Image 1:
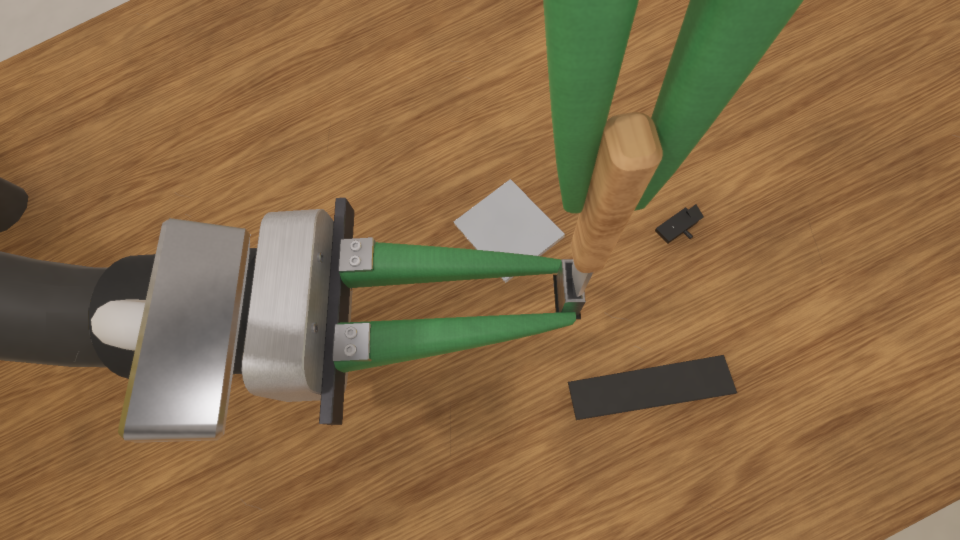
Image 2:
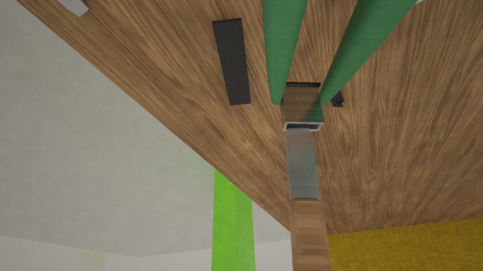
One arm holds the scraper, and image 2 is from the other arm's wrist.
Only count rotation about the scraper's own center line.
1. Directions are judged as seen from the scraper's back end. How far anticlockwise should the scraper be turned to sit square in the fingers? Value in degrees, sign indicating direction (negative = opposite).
-6.0
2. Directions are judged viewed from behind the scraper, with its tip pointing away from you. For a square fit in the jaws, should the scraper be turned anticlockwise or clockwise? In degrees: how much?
clockwise, 6.0°
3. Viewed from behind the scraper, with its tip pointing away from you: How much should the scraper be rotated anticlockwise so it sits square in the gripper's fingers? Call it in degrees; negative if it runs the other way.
-6.0
